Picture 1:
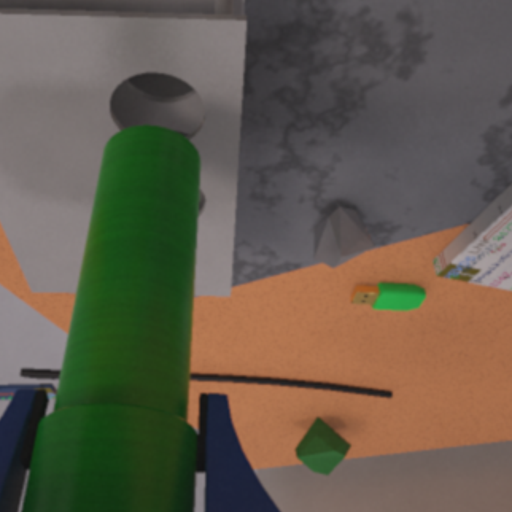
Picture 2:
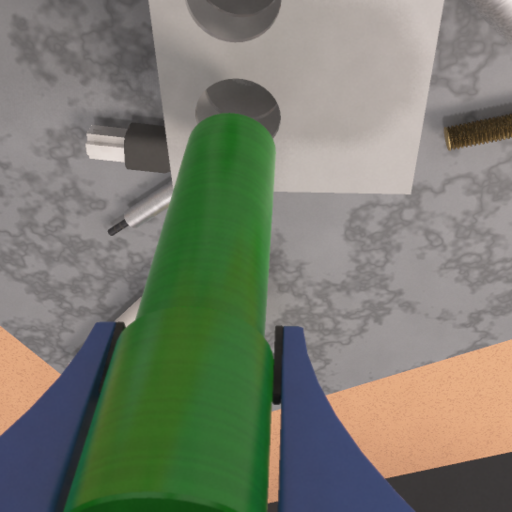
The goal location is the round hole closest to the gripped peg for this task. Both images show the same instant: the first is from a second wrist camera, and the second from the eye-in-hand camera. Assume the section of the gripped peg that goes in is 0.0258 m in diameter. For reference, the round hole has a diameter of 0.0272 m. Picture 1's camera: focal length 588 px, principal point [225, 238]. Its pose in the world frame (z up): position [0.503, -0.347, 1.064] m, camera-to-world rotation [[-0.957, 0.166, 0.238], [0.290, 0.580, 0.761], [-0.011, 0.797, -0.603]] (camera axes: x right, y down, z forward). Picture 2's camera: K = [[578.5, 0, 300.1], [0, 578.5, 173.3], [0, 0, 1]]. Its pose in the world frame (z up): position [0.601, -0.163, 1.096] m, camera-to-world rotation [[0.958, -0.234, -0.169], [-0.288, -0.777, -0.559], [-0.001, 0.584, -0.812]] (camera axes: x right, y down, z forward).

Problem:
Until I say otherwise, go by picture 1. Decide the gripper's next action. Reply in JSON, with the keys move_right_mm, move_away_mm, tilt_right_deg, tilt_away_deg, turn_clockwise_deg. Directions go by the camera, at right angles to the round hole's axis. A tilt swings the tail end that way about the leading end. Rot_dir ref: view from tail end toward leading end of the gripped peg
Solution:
{"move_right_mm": -0.1, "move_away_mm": 0.1, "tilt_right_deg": 0, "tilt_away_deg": 0, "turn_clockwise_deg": 0}
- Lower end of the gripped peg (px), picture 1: [152, 161]
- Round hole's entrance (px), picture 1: [157, 112]
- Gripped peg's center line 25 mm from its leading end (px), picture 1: [143, 237]
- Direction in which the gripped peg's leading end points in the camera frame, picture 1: [0.01, -0.80, 0.60]
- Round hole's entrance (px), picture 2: [238, 117]
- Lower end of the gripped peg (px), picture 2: [231, 151]
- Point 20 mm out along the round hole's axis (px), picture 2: [232, 151]
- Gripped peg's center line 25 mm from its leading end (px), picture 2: [222, 205]
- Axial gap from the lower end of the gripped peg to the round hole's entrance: 20 mm
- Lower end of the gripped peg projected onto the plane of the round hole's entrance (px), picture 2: [237, 117]
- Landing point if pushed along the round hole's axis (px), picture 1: [158, 111]
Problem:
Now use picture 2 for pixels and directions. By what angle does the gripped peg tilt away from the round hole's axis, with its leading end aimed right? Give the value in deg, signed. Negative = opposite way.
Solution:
0
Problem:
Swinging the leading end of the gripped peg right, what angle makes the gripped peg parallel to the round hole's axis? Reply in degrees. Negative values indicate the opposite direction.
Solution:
0
